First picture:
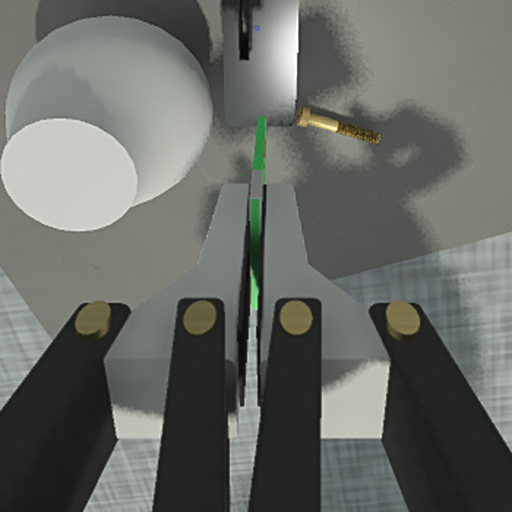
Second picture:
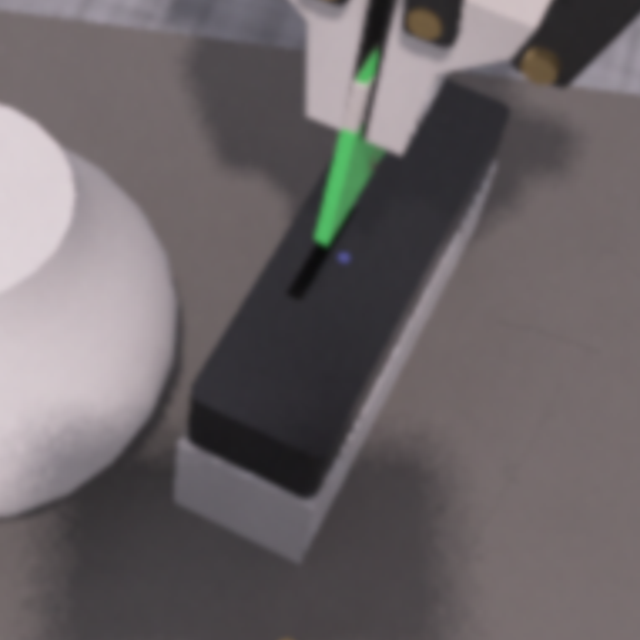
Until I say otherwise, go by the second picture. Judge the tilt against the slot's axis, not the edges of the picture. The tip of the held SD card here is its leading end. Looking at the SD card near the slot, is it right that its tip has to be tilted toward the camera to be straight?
No

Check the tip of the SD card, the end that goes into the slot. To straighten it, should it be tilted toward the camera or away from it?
Away from it

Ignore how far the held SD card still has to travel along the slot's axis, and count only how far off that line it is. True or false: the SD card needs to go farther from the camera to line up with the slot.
True

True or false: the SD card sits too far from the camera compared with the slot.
False
